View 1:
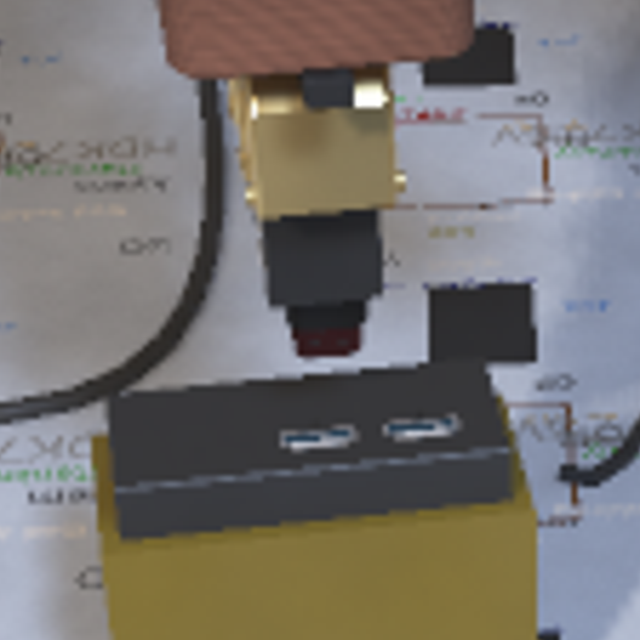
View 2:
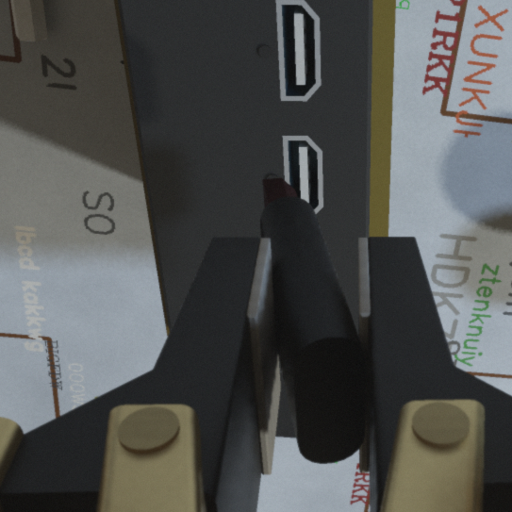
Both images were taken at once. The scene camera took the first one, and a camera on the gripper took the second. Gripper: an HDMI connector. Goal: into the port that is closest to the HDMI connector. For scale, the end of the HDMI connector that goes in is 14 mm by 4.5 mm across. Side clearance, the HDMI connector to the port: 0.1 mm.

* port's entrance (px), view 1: [318, 439]
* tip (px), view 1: [328, 350]
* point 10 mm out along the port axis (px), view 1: [315, 399]
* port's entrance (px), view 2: [303, 179]
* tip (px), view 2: [281, 220]
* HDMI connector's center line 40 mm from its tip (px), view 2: [330, 402]
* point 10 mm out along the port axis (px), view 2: [300, 207]
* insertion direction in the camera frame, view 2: [-0.05, -0.54, 0.84]
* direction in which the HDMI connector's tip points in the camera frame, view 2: [-0.25, -0.51, 0.82]
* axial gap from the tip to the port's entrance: 20.2 mm
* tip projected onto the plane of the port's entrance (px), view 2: [289, 160]
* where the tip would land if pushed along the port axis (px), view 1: [333, 431]
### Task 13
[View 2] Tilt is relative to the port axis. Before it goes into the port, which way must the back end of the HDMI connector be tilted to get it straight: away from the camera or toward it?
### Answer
The back end must be tilted 3° away from the camera.
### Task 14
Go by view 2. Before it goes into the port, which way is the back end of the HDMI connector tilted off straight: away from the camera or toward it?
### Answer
The back end is tilted 3° toward the camera.
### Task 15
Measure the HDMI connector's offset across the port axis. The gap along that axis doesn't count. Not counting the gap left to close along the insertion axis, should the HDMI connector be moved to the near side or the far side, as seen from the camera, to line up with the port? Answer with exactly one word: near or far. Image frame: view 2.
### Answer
far
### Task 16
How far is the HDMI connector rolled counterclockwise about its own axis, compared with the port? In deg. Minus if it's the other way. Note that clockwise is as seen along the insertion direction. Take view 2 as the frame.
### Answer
0
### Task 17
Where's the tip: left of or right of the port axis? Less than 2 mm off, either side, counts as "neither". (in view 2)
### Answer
left
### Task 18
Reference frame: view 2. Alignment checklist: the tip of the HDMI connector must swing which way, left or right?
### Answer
right
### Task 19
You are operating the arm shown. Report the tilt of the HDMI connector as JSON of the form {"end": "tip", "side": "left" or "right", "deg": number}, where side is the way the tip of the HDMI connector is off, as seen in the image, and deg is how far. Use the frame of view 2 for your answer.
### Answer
{"end": "tip", "side": "left", "deg": 11}
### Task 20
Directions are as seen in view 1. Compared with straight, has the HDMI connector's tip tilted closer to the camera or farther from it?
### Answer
Farther from the camera.
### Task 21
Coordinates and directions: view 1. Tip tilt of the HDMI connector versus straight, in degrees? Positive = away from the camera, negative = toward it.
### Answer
+11°
